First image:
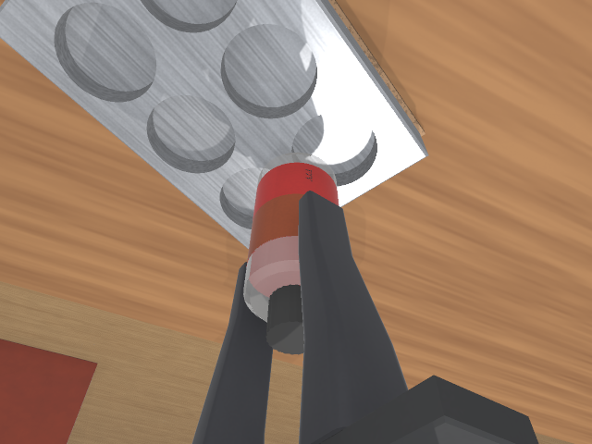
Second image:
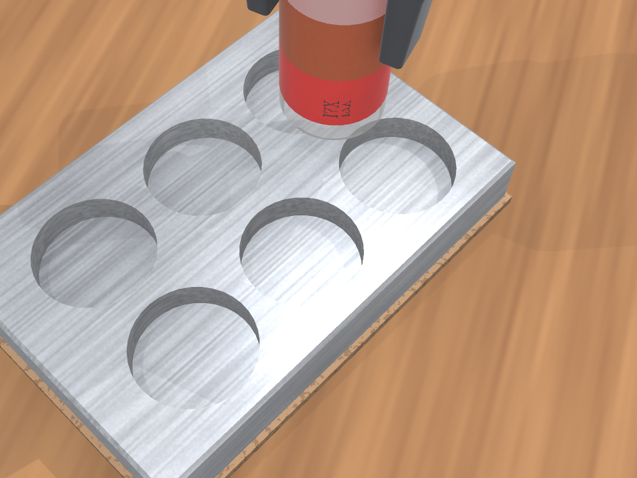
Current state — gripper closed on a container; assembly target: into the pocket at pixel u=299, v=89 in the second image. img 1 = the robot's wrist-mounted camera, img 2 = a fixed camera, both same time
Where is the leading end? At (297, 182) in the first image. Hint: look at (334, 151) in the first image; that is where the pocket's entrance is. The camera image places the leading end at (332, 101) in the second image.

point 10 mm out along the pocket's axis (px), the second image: (299, 65)
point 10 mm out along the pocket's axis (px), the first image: (336, 166)
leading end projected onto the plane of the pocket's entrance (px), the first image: (297, 167)
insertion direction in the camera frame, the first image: [0.01, -0.65, 0.76]
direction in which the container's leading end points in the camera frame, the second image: [-0.04, 0.50, 0.86]
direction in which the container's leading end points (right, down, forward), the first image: [0.01, -0.66, 0.75]
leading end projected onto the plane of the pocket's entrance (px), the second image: (331, 124)
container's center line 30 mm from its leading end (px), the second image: (338, 23)
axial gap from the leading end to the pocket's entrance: 10 mm
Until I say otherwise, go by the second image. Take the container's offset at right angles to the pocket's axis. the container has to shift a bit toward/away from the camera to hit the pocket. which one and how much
away, 13 mm
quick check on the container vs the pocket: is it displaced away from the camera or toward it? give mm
toward the camera, 13 mm
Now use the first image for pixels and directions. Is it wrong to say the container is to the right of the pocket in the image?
Yes
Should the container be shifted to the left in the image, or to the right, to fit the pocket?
It should be shifted to the right.
